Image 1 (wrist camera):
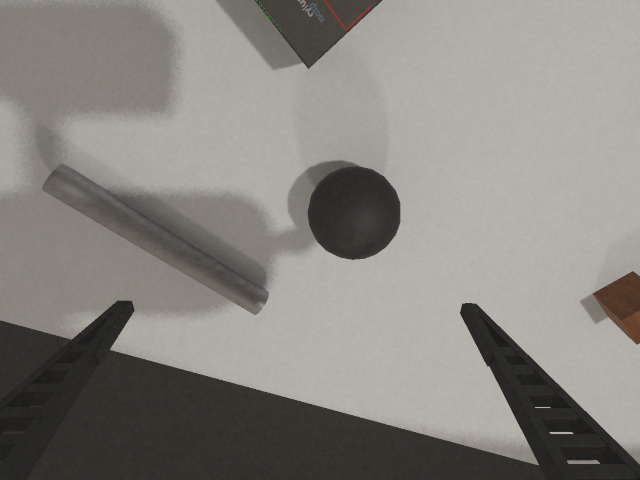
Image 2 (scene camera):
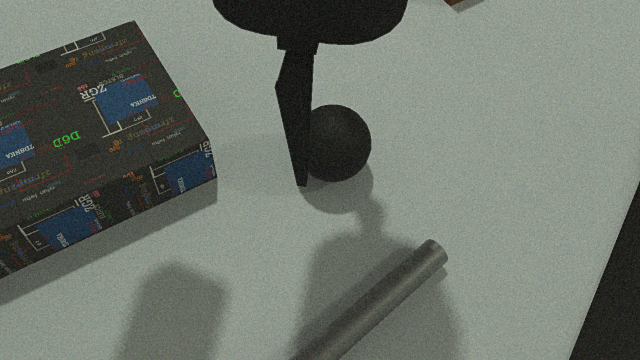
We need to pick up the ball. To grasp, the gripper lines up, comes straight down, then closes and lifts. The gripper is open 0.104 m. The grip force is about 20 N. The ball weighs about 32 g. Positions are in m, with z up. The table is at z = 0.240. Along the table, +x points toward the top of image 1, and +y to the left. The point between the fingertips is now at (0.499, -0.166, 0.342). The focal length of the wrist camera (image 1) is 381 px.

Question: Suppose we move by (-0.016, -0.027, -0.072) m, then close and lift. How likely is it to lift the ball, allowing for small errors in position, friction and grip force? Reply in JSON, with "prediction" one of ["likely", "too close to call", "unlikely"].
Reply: {"prediction": "too close to call"}

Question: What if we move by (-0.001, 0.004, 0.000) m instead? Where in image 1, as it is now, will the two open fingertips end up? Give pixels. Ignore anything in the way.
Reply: (122, 307) and (448, 309)

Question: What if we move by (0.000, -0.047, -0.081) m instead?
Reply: (294, 202) and (499, 205)

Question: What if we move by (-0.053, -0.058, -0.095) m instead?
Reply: (317, 273) and (487, 275)
